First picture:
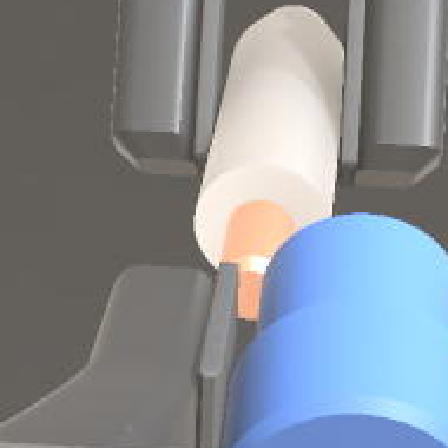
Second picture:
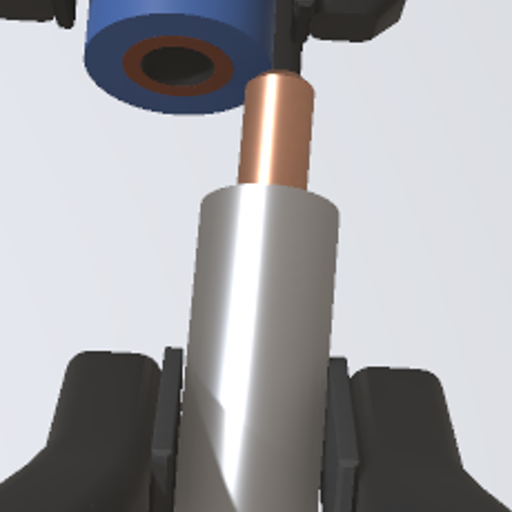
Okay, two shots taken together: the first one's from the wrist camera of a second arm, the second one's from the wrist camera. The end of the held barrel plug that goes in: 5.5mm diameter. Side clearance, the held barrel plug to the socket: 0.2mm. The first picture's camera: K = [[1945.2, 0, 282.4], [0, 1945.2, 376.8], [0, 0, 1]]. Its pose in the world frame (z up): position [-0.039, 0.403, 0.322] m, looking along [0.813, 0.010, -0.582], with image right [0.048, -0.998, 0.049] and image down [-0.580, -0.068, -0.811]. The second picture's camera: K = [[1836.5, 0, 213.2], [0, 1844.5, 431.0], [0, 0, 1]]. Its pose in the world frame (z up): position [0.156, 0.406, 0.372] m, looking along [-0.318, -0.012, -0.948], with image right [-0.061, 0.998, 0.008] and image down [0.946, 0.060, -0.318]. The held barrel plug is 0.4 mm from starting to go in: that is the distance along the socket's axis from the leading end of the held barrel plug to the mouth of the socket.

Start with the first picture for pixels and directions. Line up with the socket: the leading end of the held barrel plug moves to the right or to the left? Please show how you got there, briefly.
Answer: Tip at [250, 293], socket at [360, 298]
Gap along the axis ≈ 0.4 mm
Pushed straight in, it lands at [250, 296]
Its miss has a component of 110.1 px to the left
Scale that way ≈ 13.4 px/mm
Offset = 110.1 / 13.4 = 8.2 mm
Final answer: right

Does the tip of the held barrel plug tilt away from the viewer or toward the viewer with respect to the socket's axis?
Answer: toward

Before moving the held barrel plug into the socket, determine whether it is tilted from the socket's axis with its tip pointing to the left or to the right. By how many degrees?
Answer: 1 degree left
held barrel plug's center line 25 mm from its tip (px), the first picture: [274, 152]
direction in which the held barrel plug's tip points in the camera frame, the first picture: [-0.07, 0.52, -0.85]
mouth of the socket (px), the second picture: [177, 66]
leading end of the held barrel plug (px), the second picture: [281, 80]
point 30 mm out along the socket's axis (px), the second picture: [150, 421]
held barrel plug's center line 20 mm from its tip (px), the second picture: [260, 321]
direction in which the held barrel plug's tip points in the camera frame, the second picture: [0.09, -0.96, 0.25]
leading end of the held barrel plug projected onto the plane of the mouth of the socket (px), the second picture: [281, 76]
